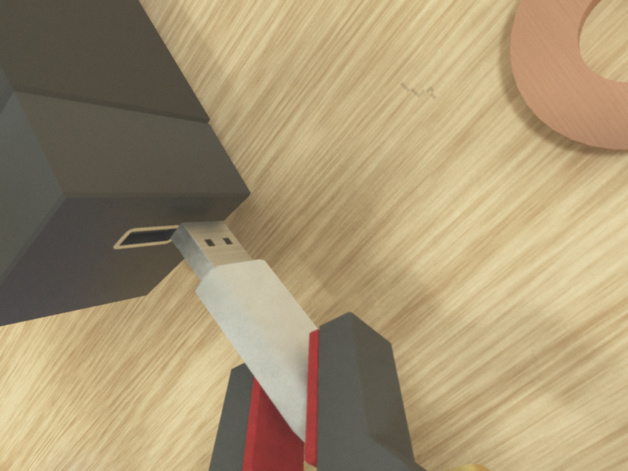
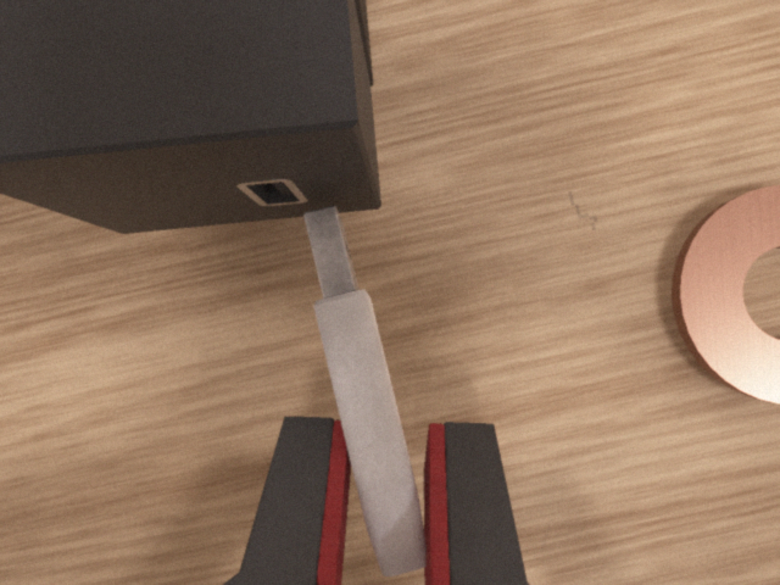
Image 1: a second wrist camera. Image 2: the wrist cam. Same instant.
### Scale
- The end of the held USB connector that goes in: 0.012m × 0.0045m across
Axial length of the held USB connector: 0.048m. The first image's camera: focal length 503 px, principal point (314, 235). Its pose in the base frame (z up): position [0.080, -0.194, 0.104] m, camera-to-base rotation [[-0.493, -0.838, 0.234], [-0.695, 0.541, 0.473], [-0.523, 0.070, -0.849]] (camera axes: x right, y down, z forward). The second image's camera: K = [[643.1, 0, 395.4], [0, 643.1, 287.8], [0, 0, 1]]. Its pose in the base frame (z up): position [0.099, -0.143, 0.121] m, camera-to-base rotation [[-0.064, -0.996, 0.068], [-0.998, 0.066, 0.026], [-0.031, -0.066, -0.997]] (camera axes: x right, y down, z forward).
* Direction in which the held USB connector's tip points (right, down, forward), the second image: [-0.24, -0.97, 0.07]

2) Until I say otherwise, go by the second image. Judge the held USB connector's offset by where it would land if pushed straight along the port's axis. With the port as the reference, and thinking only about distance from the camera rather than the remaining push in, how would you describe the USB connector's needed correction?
Closer to the camera
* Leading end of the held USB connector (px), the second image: (323, 216)
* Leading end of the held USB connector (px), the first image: (197, 228)

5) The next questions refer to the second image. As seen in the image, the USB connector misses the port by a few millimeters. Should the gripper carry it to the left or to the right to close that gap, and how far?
To the left, 6 mm
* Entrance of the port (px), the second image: (274, 193)

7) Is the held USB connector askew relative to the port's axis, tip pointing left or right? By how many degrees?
Left, 8°

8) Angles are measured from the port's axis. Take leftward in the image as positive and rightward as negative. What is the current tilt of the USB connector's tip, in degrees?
8°
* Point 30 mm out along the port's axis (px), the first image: (222, 373)

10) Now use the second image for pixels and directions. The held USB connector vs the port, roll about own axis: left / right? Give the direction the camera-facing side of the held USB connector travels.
Right
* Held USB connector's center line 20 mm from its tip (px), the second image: (356, 353)
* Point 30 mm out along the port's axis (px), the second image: (292, 421)
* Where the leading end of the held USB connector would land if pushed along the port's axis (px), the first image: (191, 218)
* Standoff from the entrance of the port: 2 mm
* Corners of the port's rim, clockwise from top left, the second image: (244, 184), (282, 181), (300, 201), (267, 204)
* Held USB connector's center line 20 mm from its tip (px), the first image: (254, 305)
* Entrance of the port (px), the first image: (150, 236)
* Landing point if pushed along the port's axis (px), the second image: (322, 199)
